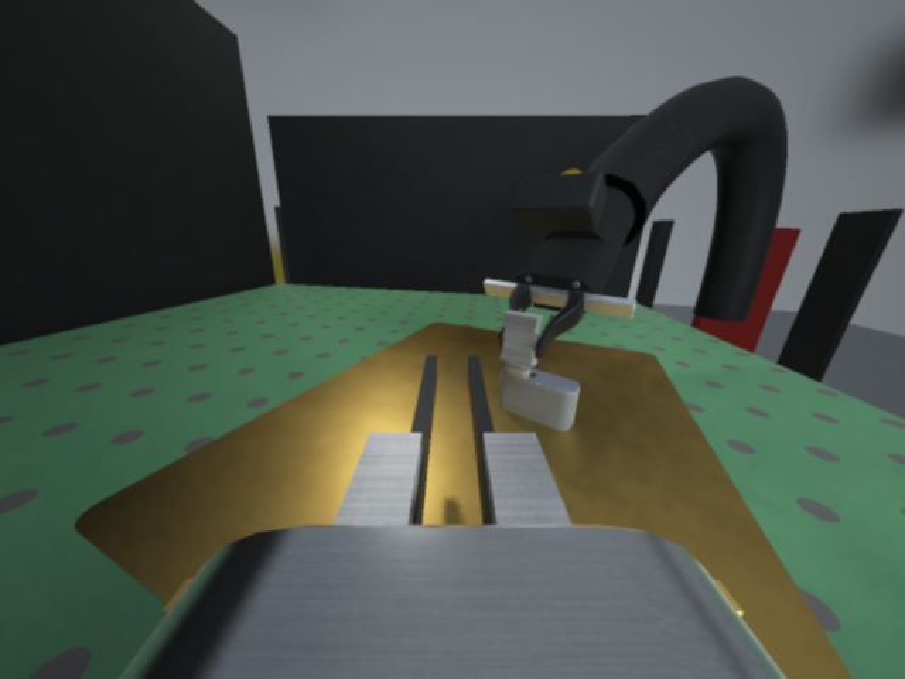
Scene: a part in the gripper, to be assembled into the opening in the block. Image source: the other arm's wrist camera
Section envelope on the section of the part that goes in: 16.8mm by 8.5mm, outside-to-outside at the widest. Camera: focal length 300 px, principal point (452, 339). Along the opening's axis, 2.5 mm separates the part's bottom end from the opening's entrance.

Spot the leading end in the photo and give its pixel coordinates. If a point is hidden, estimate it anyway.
(517, 374)

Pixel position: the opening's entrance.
(523, 372)

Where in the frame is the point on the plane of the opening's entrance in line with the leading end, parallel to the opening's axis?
(516, 378)

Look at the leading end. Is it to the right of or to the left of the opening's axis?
Left

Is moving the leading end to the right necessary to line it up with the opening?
Yes

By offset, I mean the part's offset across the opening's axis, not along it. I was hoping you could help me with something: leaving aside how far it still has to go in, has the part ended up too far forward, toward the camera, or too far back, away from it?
forward

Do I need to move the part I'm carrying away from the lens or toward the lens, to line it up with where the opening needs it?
I need to move it away from the lens.

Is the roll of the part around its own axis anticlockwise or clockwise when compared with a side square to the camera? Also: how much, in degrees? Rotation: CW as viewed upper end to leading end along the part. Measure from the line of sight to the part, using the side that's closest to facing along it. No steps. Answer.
Clockwise, 23 degrees

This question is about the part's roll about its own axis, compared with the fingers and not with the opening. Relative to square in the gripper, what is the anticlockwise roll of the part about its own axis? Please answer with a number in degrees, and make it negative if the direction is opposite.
0

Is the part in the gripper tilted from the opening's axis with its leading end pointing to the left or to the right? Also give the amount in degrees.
Right, 1 degree

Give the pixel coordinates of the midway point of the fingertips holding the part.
(518, 347)

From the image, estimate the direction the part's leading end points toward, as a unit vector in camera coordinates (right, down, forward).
[-0.02, 0.95, 0.32]

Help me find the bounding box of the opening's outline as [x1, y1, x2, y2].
[511, 367, 535, 376]
